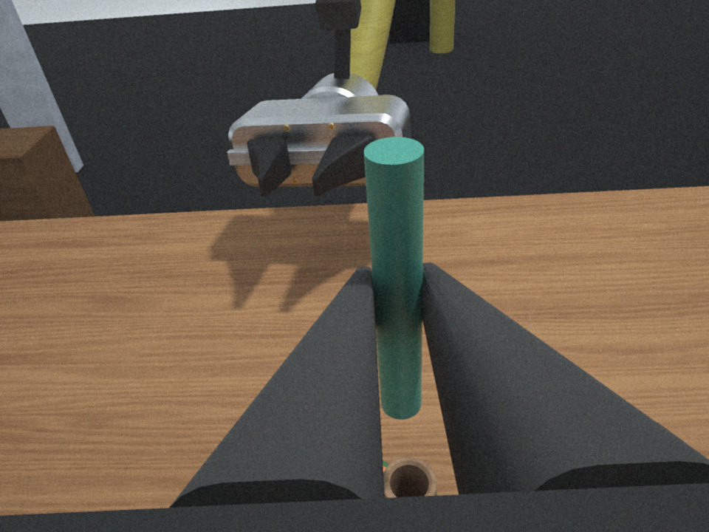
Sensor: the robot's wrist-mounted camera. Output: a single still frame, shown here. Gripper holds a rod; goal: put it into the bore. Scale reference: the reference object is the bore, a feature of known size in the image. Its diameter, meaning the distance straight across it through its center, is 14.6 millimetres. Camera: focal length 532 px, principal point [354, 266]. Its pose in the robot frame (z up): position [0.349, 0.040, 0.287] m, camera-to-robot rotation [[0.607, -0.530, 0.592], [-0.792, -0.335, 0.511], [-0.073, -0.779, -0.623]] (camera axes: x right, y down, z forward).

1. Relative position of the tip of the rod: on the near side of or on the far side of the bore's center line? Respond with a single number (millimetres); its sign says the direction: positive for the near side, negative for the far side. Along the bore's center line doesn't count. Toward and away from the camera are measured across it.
-5.5
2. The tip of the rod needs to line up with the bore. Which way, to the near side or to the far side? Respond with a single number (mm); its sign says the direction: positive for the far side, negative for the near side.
-5.5
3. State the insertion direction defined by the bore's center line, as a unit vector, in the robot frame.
[0.00, 0.00, -1.00]
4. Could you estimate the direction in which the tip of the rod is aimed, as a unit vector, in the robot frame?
[0.00, 0.00, -1.00]
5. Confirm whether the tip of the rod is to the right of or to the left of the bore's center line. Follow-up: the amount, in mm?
left, 2.2 mm
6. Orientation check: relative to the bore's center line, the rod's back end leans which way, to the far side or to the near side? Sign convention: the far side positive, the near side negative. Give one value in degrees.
0
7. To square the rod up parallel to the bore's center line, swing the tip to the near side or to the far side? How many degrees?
0°
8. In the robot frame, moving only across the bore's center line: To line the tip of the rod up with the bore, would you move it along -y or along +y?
-y
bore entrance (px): [409, 481]
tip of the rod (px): [401, 402]
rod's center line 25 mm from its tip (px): [399, 351]
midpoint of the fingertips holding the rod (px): [396, 289]
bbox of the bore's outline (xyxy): [389, 463, 428, 500]
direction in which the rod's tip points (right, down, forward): [0.07, 0.78, 0.62]
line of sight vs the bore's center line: 29°
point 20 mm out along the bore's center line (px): [408, 450]
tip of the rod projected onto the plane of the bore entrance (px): [402, 467]
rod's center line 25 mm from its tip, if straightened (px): [399, 351]
